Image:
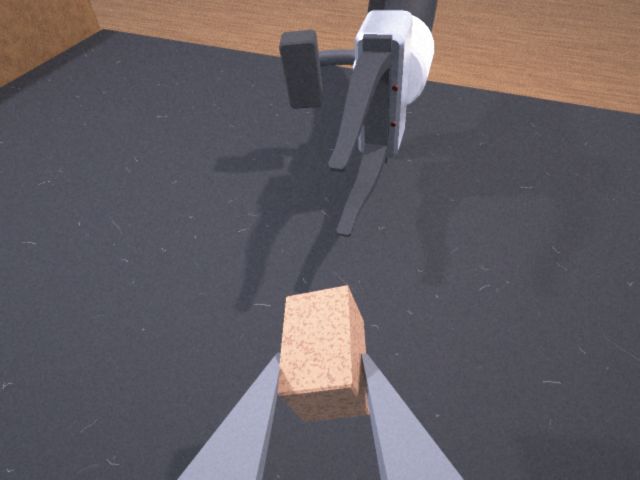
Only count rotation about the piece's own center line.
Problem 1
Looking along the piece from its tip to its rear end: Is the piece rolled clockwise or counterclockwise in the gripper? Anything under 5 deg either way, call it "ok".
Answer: Clockwise

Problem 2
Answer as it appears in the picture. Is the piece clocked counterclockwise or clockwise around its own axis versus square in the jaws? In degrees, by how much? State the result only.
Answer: 19 deg counterclockwise
